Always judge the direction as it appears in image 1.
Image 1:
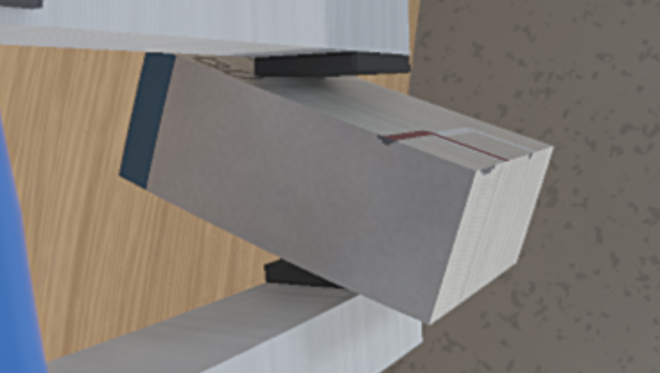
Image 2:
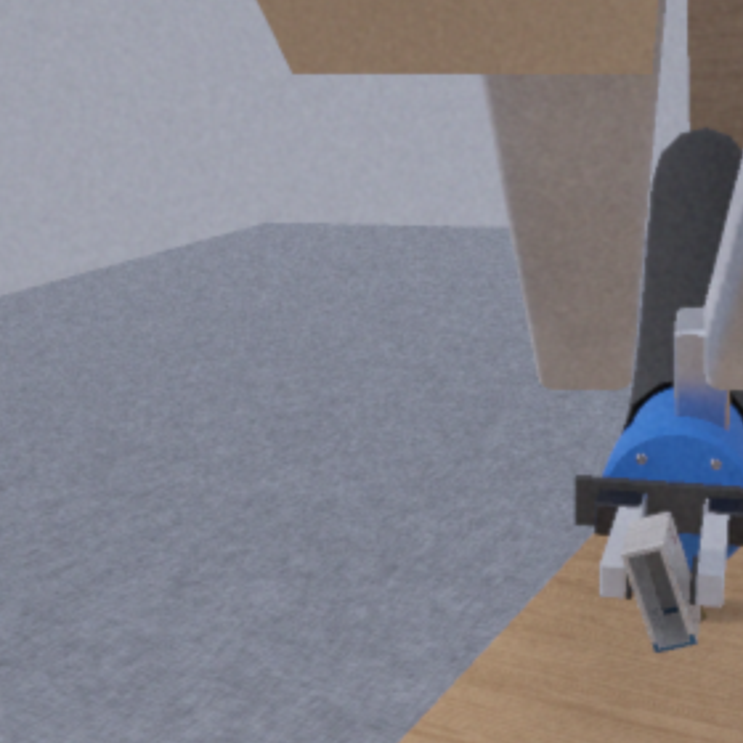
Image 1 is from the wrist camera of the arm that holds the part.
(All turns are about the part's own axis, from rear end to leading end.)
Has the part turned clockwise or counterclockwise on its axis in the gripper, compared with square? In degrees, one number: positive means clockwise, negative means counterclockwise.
20
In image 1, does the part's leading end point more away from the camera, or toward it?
Away
